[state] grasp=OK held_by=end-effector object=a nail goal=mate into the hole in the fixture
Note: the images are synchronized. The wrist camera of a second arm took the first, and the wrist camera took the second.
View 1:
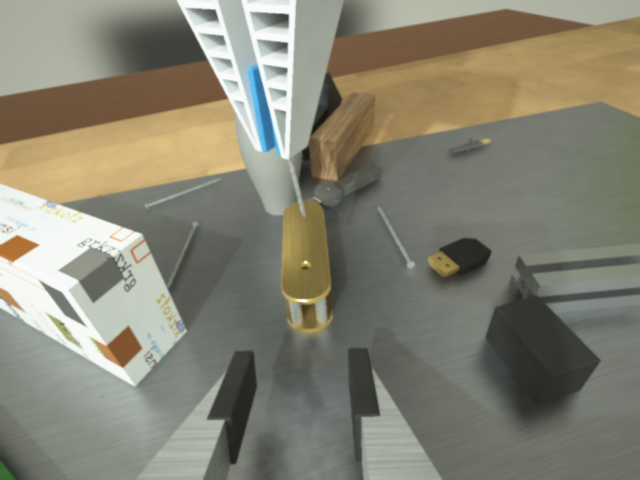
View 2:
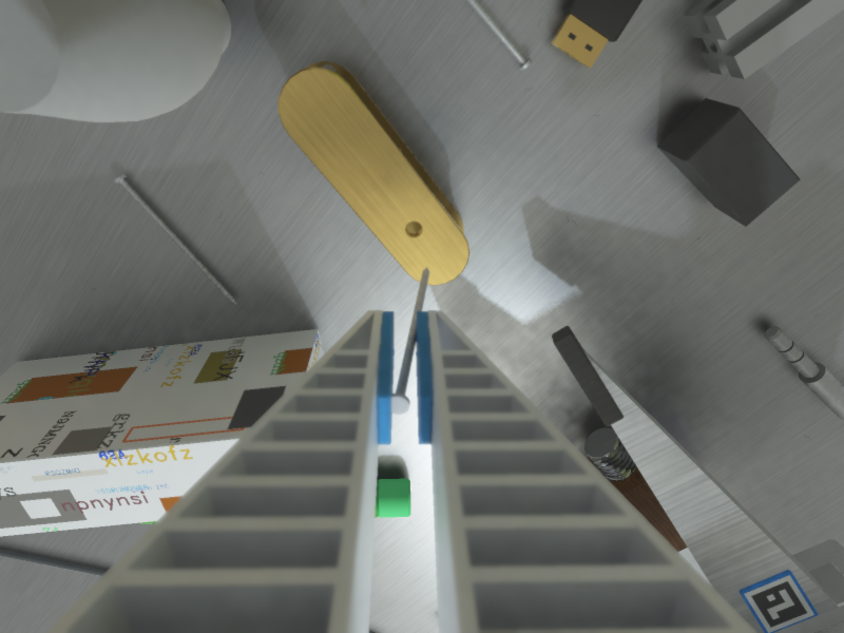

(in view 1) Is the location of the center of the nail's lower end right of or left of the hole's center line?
Right

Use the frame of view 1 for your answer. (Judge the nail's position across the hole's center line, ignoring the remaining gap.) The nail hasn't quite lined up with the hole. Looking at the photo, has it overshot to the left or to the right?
It has overshot to the right.

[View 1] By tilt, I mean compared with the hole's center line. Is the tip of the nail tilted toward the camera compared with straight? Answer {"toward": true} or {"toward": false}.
{"toward": true}

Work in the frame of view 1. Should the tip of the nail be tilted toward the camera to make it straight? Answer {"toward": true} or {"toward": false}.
{"toward": false}

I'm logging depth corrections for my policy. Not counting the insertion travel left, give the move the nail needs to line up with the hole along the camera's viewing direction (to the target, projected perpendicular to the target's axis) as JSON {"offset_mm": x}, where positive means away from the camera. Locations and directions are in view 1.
{"offset_mm": 2.1}

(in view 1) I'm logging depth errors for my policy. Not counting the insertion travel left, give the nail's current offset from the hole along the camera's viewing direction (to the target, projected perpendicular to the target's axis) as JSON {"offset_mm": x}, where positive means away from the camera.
{"offset_mm": -2.1}

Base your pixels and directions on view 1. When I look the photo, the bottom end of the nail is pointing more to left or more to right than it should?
right

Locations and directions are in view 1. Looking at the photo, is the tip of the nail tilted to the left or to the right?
To the right.

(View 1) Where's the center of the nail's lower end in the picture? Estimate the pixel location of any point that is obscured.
(304, 217)

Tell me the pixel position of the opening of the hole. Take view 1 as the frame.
(304, 265)

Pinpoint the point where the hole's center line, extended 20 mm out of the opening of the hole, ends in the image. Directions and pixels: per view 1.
(300, 232)

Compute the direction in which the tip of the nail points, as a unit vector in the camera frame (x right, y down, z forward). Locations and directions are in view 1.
[0.19, 0.78, 0.59]

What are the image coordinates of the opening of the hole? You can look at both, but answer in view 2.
(413, 229)

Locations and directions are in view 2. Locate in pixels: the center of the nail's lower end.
(427, 267)

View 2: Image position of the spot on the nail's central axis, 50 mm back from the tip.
(403, 381)

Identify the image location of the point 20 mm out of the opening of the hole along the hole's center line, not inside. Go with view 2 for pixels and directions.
(414, 253)

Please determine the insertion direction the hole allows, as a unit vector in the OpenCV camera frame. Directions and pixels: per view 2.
[-0.02, -0.48, 0.88]

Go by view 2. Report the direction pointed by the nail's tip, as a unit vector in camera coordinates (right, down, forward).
[0.10, -0.51, 0.86]

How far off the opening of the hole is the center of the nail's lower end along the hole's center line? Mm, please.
29.7 mm

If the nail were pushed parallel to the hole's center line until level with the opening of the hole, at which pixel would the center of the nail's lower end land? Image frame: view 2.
(424, 229)

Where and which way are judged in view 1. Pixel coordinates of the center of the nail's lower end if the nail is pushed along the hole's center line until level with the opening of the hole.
(310, 268)

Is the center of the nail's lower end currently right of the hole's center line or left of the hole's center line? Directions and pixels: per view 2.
Right
